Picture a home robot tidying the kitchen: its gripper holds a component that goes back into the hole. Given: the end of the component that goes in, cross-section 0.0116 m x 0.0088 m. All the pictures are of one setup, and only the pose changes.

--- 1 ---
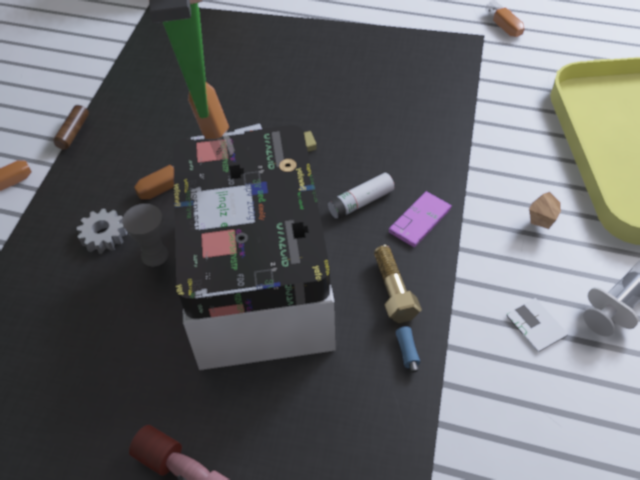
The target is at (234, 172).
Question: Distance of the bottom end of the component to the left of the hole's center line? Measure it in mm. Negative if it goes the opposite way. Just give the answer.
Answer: 4
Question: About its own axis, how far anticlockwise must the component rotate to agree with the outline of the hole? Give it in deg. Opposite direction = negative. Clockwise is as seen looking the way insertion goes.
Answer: 27
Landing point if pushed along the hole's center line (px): (228, 172)

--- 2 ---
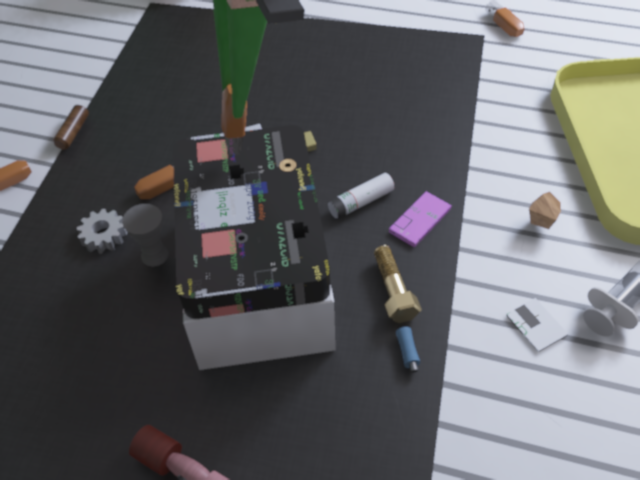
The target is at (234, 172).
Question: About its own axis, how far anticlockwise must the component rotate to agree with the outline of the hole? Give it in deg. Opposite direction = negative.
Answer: -8
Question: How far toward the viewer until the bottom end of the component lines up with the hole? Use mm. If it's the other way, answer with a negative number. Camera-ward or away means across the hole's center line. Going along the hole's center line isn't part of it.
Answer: 9
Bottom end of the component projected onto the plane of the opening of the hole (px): (234, 161)

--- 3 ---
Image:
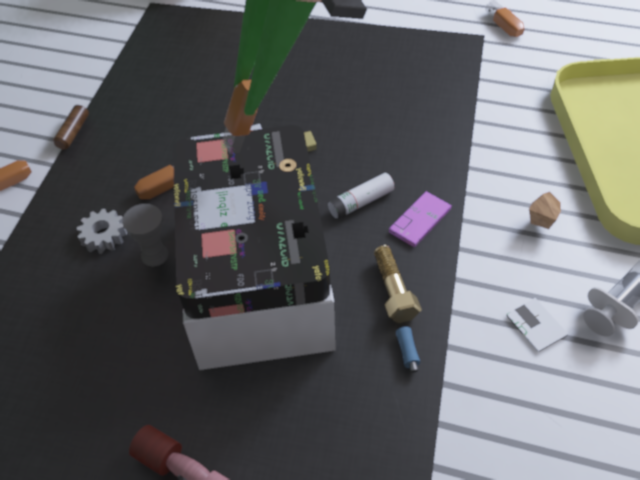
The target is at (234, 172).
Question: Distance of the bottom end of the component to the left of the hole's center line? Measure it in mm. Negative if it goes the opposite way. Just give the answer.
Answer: 0
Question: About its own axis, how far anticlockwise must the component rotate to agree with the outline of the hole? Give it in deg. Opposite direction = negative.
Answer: -20
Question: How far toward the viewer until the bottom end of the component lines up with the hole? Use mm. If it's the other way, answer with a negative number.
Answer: 0
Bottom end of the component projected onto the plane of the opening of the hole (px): (235, 171)

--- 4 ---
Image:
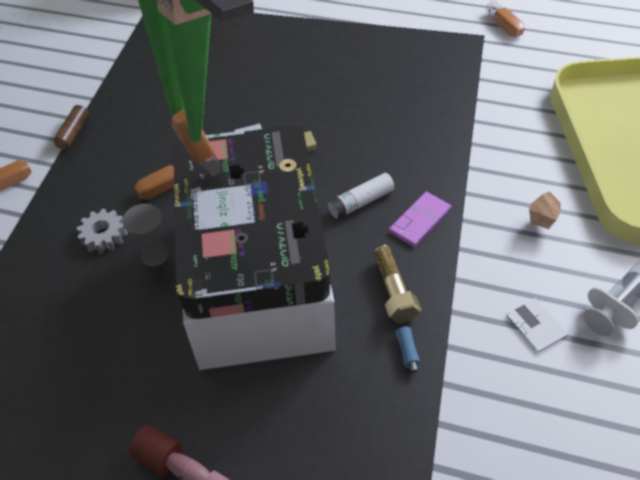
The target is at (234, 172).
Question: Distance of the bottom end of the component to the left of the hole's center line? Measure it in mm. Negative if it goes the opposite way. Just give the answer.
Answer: 13
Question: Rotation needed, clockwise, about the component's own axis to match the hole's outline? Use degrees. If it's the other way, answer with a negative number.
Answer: 29
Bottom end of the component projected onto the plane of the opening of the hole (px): (214, 175)
